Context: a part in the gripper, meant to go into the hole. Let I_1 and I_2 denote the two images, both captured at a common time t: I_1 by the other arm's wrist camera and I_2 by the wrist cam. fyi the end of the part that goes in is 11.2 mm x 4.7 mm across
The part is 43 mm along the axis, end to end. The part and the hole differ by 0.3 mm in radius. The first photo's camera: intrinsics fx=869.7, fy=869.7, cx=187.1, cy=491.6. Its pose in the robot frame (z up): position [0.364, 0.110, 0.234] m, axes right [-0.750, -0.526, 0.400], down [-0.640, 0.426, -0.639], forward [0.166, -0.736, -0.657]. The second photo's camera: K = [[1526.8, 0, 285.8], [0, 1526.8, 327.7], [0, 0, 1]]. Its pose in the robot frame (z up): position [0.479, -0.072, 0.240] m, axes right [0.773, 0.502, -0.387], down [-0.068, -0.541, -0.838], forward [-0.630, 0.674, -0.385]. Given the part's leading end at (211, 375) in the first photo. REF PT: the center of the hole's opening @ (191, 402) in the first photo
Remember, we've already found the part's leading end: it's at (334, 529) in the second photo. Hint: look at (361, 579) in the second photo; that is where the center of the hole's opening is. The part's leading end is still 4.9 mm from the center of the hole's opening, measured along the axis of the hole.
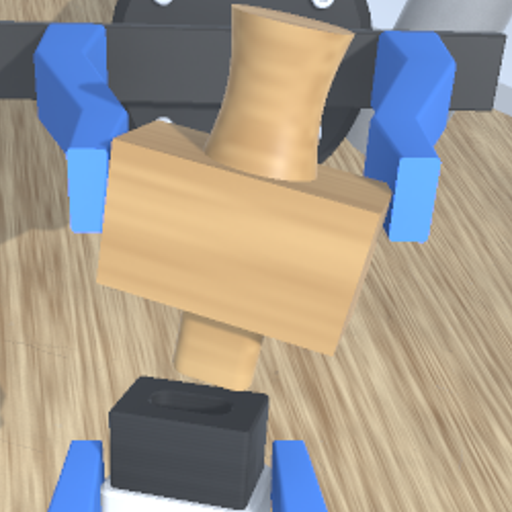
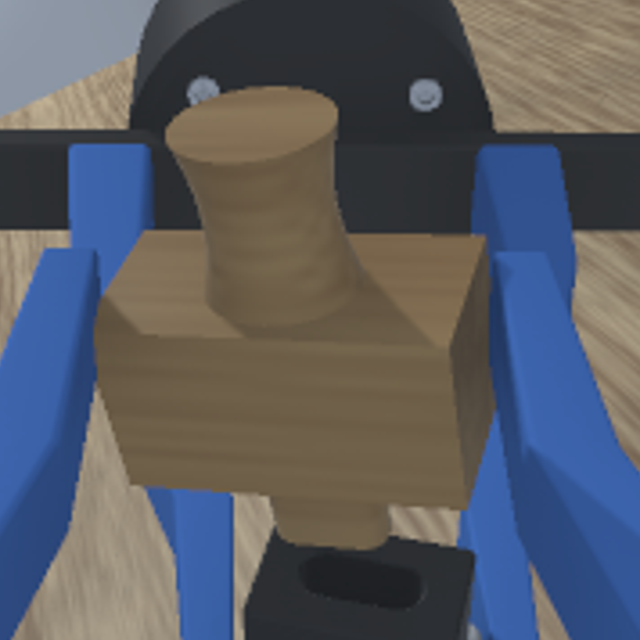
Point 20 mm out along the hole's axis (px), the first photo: (195, 259)
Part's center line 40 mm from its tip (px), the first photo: (285, 50)
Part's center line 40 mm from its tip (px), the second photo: (258, 158)
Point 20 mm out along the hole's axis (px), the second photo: (367, 422)
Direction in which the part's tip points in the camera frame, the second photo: [0.17, 0.80, 0.57]
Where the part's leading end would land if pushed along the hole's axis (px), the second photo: (333, 565)
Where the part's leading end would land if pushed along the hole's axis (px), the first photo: (209, 408)

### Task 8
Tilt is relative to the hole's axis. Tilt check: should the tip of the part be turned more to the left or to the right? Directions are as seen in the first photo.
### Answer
right

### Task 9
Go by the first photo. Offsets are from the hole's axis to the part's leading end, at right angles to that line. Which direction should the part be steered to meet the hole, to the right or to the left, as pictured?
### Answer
It should be steered to the left.

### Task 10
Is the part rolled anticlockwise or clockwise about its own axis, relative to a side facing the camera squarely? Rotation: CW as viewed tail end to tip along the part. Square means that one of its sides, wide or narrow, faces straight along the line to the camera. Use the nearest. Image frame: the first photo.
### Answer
Clockwise

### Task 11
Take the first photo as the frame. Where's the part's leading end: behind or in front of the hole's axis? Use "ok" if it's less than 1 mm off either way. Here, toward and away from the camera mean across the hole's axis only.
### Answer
In front

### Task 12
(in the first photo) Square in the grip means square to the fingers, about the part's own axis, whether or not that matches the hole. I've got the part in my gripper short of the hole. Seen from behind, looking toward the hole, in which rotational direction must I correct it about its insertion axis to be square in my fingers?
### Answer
Counter-clockwise

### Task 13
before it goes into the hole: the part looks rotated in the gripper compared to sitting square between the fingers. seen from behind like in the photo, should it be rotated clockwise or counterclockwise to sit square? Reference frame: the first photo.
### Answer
counterclockwise

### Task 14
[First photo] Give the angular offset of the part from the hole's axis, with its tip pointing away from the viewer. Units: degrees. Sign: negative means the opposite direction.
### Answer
3.0

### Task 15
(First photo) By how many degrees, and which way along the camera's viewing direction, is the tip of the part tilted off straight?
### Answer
3.0° away from the camera

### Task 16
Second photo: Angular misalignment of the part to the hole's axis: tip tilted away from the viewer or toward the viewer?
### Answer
Toward

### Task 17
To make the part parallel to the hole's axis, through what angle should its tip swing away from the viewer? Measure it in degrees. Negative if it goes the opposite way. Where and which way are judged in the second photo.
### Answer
2.5
